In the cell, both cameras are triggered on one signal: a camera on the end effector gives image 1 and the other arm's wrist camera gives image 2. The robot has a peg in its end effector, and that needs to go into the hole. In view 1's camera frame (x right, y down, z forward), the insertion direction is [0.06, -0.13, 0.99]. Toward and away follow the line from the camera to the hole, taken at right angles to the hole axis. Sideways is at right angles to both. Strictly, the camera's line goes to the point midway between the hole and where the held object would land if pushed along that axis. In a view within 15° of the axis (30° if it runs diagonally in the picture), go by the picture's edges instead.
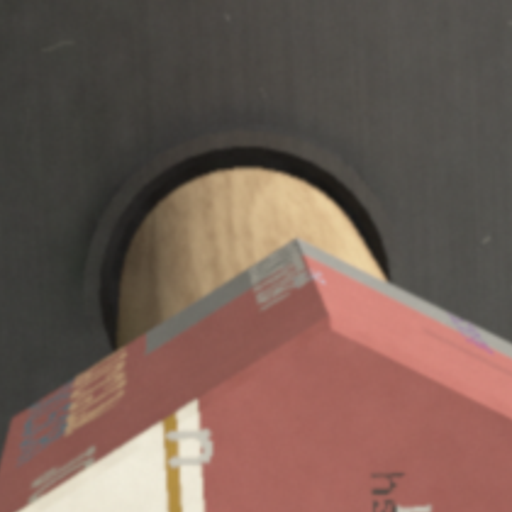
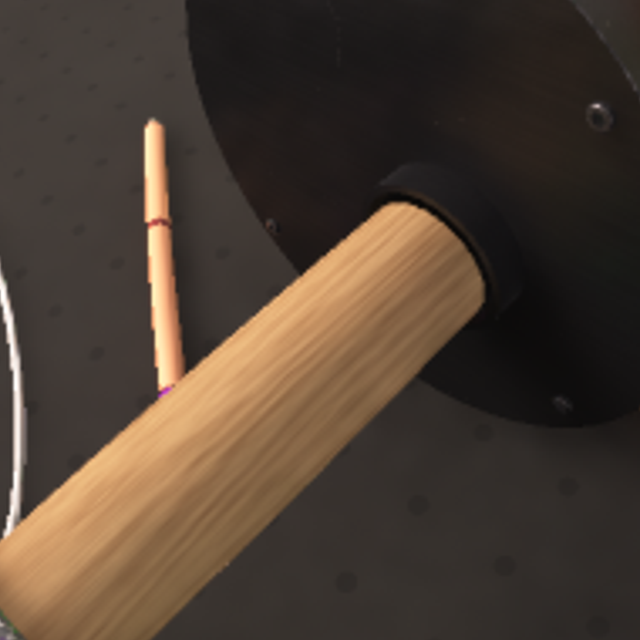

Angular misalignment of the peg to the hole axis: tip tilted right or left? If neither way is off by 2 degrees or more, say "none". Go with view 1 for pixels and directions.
none
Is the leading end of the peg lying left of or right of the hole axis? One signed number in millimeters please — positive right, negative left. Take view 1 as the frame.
0
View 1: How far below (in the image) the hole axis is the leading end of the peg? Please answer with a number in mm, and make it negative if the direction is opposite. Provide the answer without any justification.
0
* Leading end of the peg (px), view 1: (245, 293)
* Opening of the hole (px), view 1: (244, 290)
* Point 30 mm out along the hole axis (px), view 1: (258, 348)
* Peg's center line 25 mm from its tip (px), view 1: (257, 341)
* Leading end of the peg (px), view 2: (427, 261)
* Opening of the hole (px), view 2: (427, 260)
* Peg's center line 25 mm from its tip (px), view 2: (336, 346)
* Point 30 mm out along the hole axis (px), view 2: (315, 363)
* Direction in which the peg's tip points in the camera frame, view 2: [0.60, -0.57, 0.56]
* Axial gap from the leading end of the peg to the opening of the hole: 0 mm
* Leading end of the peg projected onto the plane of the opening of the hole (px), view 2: (428, 260)
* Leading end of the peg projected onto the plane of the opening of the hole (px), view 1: (245, 292)
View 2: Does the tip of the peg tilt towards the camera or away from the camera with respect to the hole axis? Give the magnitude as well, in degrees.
0 degrees
